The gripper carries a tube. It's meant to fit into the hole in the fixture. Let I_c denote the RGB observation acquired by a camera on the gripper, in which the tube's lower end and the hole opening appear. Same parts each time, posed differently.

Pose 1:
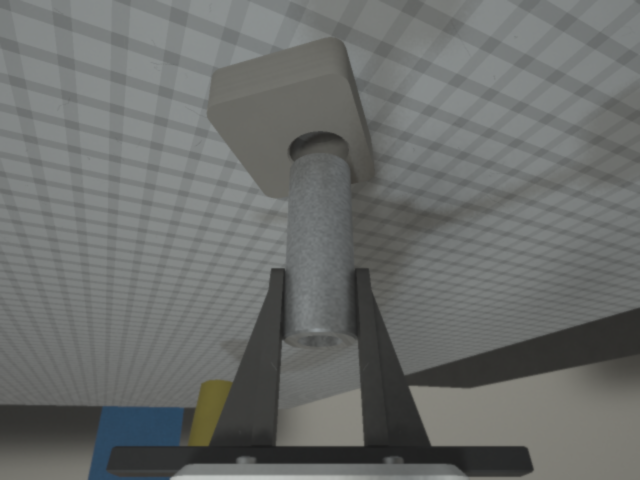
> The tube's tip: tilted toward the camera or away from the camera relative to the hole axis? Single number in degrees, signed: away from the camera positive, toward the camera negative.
0
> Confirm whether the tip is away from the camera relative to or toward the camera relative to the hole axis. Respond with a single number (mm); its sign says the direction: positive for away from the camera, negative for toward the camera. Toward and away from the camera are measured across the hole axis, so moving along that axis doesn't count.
0
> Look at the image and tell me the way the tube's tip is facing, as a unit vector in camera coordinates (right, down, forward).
[0.00, -0.88, 0.47]
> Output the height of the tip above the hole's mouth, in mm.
10 mm

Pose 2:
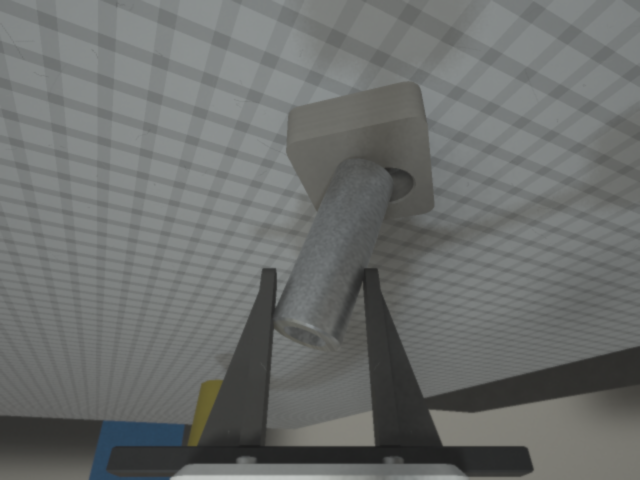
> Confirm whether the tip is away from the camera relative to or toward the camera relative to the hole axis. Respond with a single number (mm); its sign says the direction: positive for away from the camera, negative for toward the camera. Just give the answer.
-12
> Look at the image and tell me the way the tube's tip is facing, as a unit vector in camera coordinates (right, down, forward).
[0.34, -0.81, 0.47]
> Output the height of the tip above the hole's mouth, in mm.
4 mm

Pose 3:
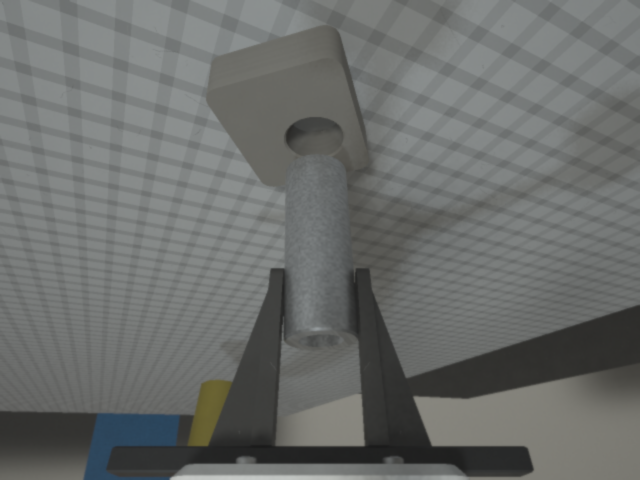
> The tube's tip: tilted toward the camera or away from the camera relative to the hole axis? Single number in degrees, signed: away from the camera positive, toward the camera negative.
0
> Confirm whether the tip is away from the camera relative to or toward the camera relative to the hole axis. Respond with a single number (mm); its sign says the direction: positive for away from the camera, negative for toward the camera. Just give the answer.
0
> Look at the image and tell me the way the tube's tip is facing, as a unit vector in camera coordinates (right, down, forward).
[-0.03, -0.87, 0.49]
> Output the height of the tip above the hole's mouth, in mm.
19 mm

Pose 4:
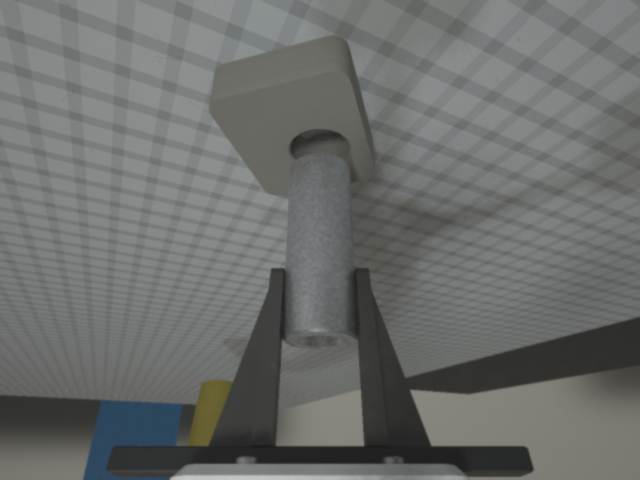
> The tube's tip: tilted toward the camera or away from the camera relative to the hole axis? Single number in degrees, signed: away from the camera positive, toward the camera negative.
0
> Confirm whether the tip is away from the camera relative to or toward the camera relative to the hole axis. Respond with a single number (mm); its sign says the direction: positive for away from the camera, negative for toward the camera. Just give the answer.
0
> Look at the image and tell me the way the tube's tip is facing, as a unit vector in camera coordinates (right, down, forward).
[0.00, -0.88, 0.47]
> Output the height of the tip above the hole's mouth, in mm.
11 mm

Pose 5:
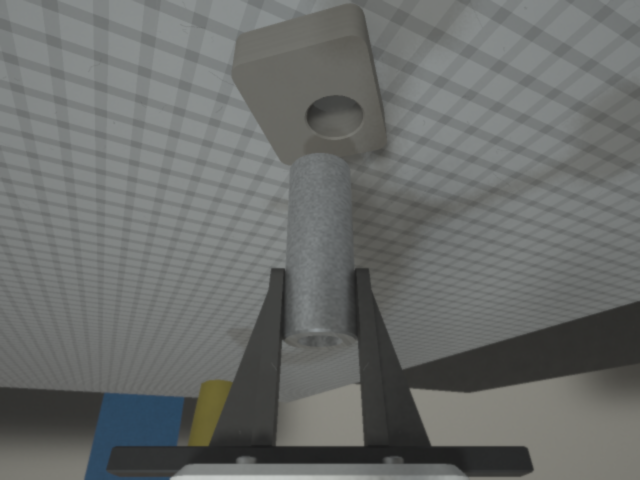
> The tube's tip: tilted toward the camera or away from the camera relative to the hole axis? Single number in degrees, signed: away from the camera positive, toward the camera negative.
0
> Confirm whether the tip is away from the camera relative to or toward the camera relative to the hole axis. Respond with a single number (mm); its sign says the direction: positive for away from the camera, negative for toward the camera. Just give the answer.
0
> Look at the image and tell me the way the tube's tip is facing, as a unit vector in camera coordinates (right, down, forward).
[0.00, -0.88, 0.47]
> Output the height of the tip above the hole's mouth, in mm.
29 mm

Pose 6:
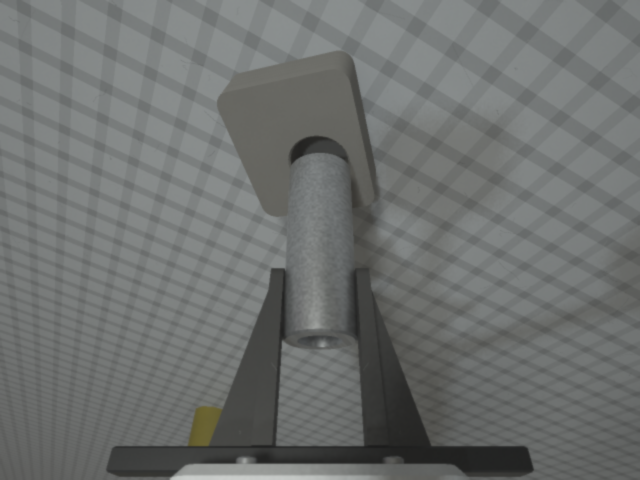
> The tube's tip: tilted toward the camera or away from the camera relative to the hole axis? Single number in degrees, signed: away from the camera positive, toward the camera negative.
-16
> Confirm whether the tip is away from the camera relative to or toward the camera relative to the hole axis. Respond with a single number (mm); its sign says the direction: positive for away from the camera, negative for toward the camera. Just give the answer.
-1
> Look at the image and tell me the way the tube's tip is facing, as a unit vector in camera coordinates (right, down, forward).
[0.00, -0.88, 0.47]
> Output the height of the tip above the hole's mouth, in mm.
8 mm

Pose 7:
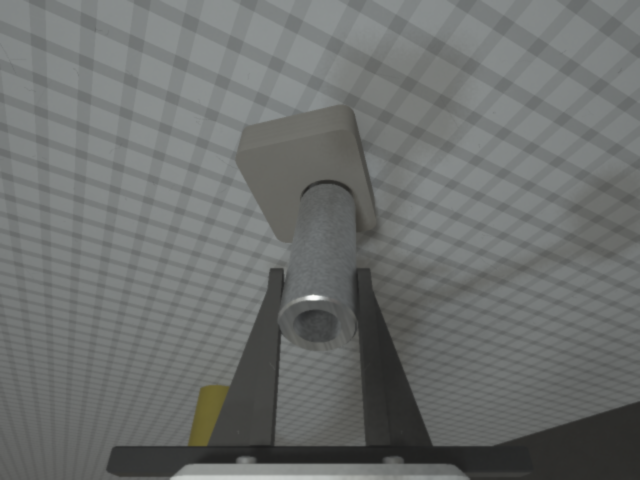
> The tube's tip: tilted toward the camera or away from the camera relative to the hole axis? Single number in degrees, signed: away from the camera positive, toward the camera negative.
13
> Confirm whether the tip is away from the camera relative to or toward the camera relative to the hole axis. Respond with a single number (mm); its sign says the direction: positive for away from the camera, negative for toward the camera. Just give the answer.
-8
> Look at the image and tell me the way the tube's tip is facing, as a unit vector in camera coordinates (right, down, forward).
[0.06, -0.59, 0.81]
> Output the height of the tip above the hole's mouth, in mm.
14 mm

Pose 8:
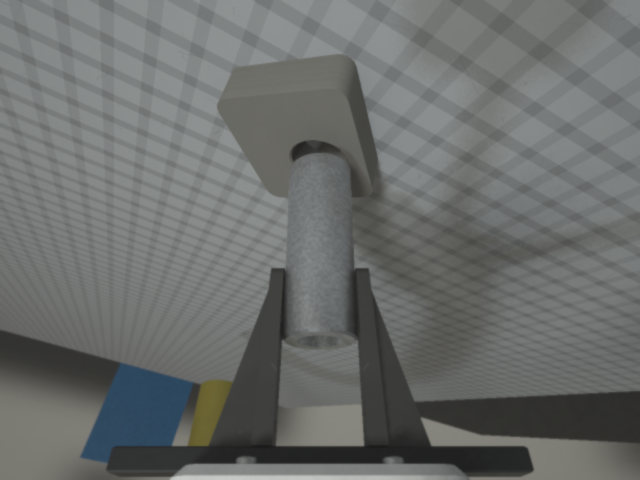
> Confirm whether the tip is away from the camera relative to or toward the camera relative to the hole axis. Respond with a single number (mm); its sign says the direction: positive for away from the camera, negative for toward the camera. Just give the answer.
-7
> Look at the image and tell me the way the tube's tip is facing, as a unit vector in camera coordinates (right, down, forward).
[0.00, -0.88, 0.47]
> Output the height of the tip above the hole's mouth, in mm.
11 mm
